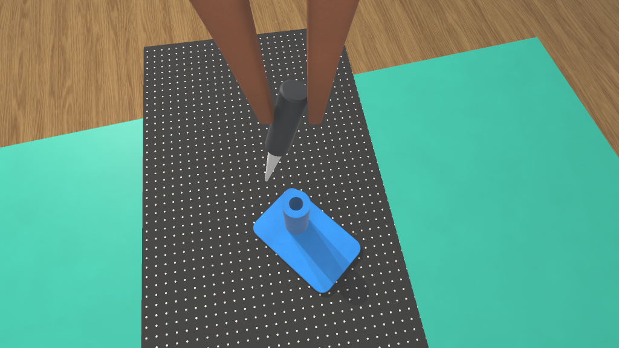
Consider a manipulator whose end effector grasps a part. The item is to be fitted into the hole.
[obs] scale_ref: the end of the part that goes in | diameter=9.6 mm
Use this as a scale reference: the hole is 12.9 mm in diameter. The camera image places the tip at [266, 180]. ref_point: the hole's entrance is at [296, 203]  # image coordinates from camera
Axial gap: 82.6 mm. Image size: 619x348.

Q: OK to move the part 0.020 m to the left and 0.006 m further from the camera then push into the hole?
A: No. That move goes the wrong way. Tilt the part's tail end 15° to the left and 6° nearer to the camera, pivoting on its tip. Move the part 0.020 m to the right and 0.006 m further from the camera. Then guide it straight in.
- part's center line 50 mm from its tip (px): [280, 136]
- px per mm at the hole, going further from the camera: 1.1
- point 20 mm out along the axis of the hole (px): [295, 196]
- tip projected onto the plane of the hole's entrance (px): [274, 213]
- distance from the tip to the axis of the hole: 0.021 m
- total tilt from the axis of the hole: 16°
